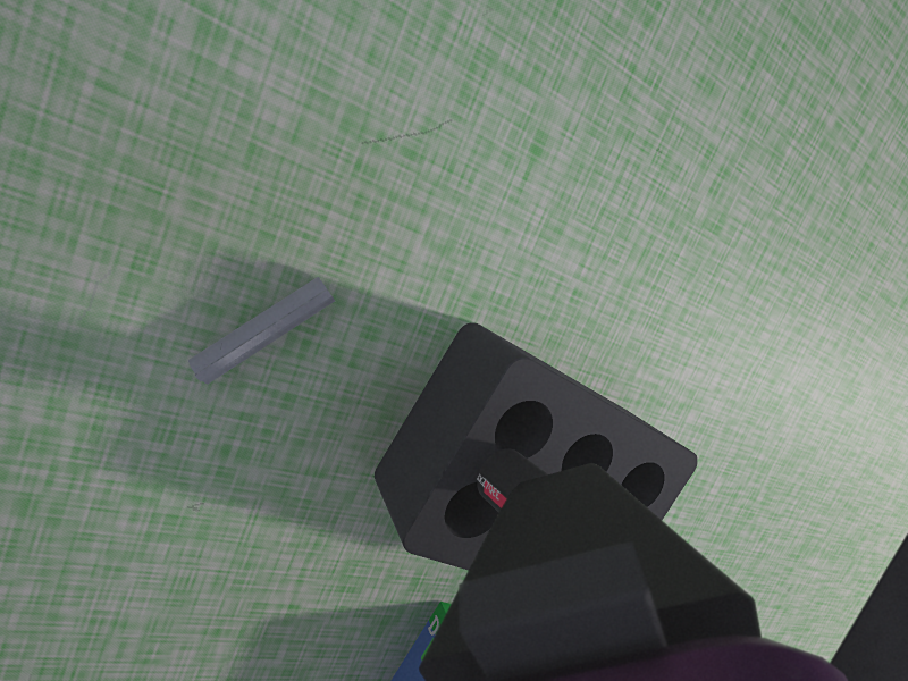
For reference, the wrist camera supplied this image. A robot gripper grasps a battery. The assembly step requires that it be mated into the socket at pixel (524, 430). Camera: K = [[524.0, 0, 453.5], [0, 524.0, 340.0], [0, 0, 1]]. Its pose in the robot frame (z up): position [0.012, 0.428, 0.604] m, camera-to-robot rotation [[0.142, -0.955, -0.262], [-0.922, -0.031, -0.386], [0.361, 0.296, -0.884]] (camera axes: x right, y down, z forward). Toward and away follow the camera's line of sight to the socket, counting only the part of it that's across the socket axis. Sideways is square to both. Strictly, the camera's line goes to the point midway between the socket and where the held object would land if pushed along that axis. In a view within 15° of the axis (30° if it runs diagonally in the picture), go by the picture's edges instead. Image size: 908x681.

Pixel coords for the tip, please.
(500, 474)
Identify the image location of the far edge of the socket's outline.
(541, 449)
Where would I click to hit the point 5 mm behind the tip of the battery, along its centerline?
(511, 483)
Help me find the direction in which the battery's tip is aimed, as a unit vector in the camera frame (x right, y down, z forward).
[-0.47, -0.24, 0.85]
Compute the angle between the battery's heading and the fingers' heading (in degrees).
31.1°
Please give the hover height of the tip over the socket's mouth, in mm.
2.6 mm
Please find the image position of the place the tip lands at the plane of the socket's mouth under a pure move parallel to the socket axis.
(496, 469)
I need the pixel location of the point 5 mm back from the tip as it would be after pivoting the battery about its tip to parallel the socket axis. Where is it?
(509, 485)
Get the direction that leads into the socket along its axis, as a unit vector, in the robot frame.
[0.00, 0.00, -1.00]
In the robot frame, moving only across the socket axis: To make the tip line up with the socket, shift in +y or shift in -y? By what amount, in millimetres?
-y, 6.1 mm
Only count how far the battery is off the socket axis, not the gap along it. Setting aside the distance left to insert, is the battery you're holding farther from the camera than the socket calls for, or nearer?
Farther
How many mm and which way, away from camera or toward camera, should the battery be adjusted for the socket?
2.6 mm toward the camera.
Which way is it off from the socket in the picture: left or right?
Left
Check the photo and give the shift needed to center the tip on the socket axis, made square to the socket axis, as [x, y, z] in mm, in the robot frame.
[10.7, -6.1, 0.0]
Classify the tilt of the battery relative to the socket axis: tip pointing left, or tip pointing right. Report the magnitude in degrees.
Left, 6.8°
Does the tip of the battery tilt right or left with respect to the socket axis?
Left
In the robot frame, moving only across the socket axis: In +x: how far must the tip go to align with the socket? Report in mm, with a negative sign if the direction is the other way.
+10.7
